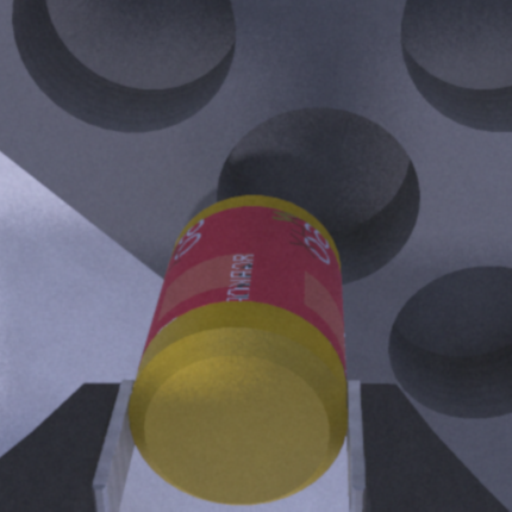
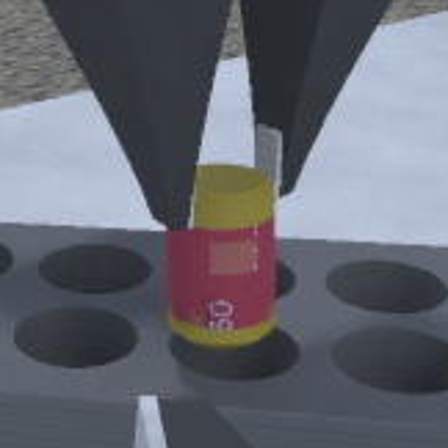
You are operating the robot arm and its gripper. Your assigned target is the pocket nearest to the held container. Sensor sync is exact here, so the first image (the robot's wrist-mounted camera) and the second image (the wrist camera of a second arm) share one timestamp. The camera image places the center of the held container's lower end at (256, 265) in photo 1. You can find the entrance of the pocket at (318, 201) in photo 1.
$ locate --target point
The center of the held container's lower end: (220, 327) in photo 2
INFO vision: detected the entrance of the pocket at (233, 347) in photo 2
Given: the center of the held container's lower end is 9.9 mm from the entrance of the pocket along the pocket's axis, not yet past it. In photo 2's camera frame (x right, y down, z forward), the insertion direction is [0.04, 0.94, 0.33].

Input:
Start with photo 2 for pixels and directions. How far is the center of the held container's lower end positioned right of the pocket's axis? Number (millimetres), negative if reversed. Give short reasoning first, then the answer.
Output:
Leading end at (220, 327), pocket at (233, 347)
Gap along the axis ≈ 9.9 mm
Pushed straight in, it lands at (219, 366)
Its miss has a component of 13.1 px left
Scale that way ≈ 4.51 px/mm
Offset = 13.1 / 4.51 = 2.9 mm
Answer: -2.9
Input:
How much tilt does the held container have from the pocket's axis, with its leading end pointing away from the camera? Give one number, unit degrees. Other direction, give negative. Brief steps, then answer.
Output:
If it were straight, the held container would be seen about 61° from end-on
It's seen about 63° from end-on
Its tail end leans 63 - 61 = 2° away from the camera, so its leading end points toward the camera
Answer: -2
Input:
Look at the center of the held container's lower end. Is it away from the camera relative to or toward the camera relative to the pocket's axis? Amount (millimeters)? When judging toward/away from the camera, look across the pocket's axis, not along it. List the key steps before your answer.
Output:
Photo 2: leading end at (220, 327), pocket at (233, 347)
Photo 1: leading end at (256, 265), pocket at (318, 201)
Let g be the gap along the axis, d the offset away from photo 2's camera, and s the offset to the right in photo 2
s ≈ -2.9 mm
In photo 2 it looks 4.1 mm out along the axis: 0.87 g + 0.49 d = 4.1
In photo 1 it looks 8.7 mm out along the axis: 0.47 g - 0.63 d + 0.62 s = 8.7
Solving: g = 9.9 mm, d = -9.3 mm
Answer: 9.3 mm toward
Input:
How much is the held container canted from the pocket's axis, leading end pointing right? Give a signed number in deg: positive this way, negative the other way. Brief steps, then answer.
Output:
Leading end at (220, 327)
30 mm back along its center line: (219, 201)
If it were straight, that would be at (224, 203)
The difference has a component of 4.7 px left
At about 4.77 px/mm, that's 4.7 / 4.77 = 1.0 mm
Its tail end leans asin(1.0 / 30) = 2° that way, so its leading end points right
Answer: +2
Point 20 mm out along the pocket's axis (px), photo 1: (318, 276)
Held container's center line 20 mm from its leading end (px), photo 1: (246, 348)
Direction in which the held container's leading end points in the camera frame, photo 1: [-0.01, -0.40, 0.92]
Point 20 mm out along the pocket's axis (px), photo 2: (236, 268)
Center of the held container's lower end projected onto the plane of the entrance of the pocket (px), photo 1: (260, 229)
